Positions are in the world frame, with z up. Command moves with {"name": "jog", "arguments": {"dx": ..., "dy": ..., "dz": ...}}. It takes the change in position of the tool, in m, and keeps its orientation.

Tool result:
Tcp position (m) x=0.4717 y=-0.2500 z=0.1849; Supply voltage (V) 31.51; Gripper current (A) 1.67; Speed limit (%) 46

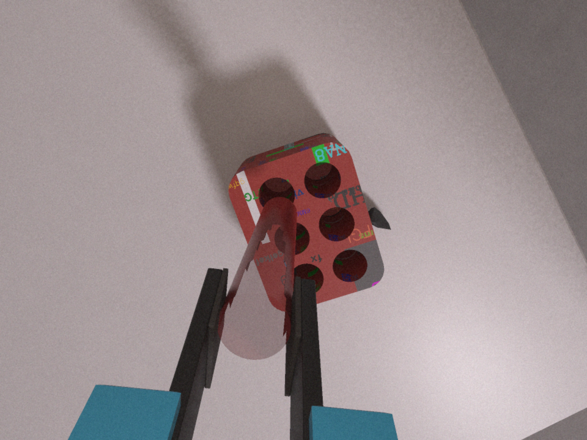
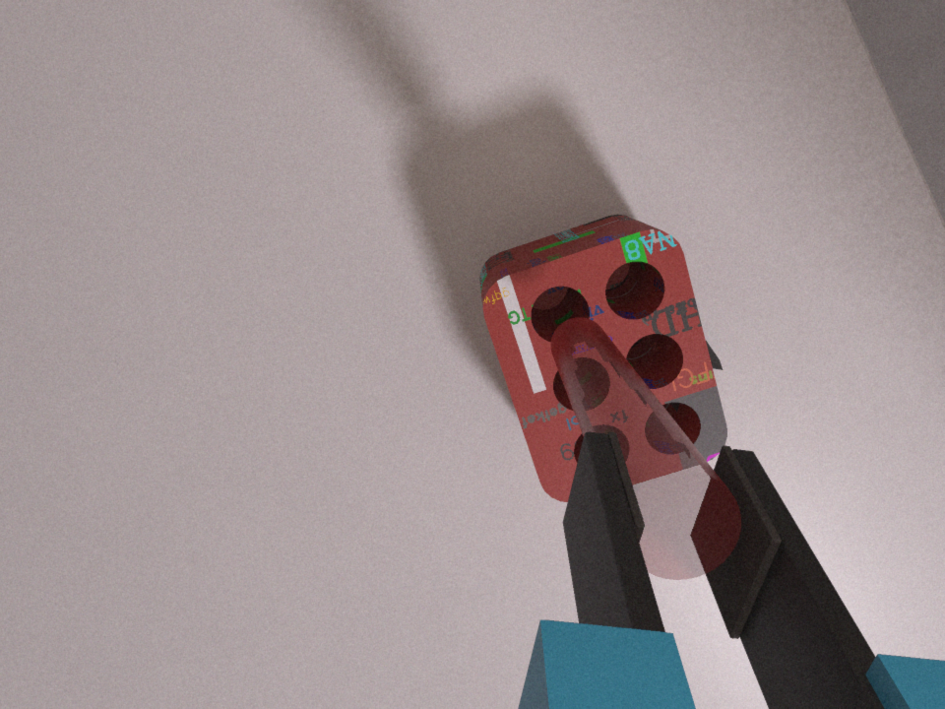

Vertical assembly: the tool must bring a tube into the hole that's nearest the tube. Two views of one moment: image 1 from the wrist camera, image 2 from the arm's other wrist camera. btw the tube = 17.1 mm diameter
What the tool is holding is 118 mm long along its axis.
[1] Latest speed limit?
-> 46%
